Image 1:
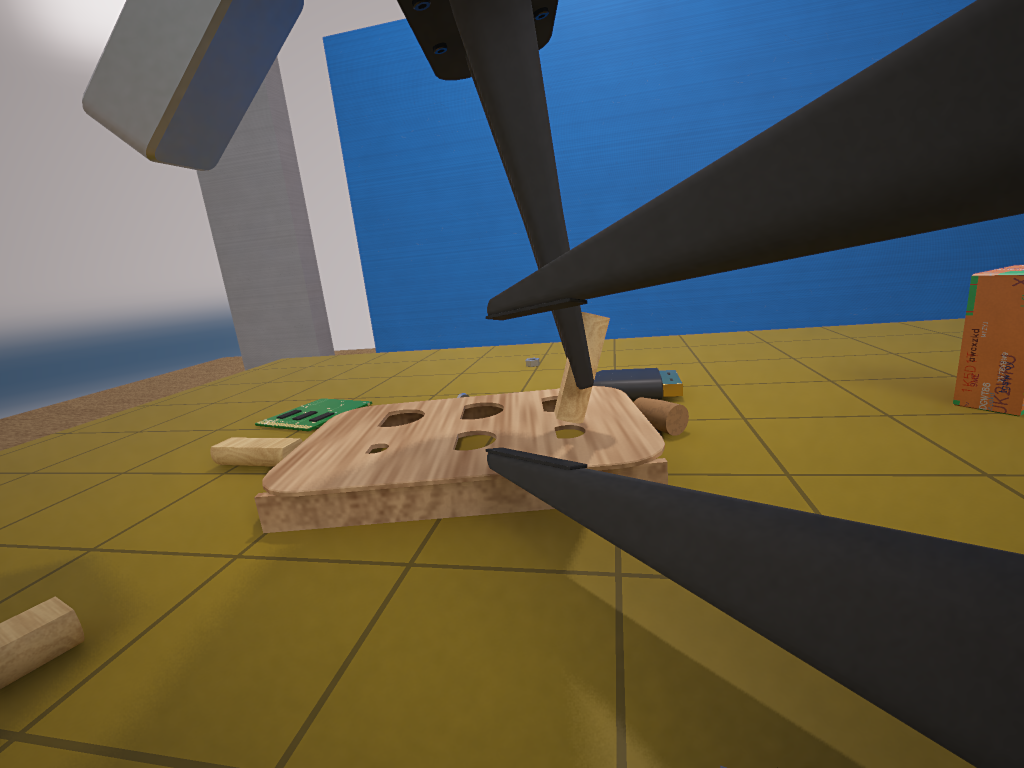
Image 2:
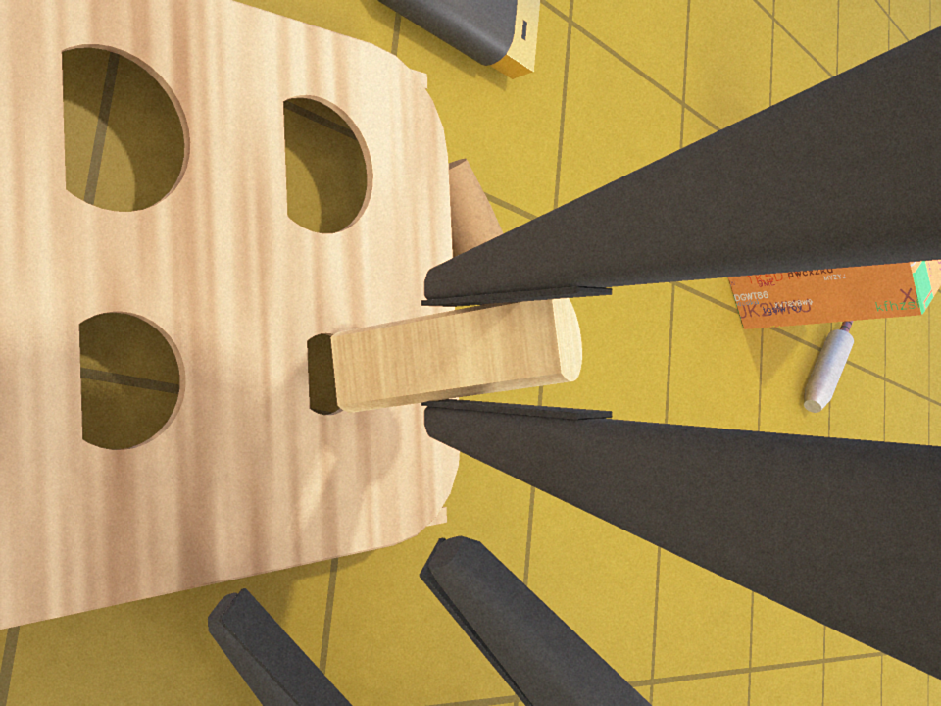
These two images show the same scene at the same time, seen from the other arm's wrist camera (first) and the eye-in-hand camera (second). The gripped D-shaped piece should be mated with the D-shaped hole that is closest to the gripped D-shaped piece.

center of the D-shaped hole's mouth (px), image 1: x=566, y=431
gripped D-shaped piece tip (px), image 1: x=565, y=417
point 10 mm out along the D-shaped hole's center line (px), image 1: x=564, y=406
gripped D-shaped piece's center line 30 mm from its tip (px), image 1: x=584, y=340
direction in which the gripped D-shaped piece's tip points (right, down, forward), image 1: [-0.22, 0.96, 0.16]
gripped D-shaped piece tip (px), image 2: x=347, y=371
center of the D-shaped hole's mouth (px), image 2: x=328, y=374
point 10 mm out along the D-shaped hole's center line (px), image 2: x=363, y=371
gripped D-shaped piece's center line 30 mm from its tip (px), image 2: x=506, y=345
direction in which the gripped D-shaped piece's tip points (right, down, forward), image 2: [-0.89, 0.15, 0.43]
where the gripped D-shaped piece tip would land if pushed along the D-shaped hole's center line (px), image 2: x=327, y=373
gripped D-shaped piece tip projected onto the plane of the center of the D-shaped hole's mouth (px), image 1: x=566, y=431
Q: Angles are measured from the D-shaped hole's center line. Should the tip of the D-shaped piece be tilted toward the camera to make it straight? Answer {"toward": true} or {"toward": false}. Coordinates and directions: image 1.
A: {"toward": false}
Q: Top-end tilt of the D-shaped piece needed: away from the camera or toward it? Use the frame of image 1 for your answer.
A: The top end needs tilting 7° toward the camera.
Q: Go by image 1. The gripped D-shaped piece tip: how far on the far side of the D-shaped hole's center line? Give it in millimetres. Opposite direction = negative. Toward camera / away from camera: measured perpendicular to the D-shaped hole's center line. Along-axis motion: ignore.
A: 0
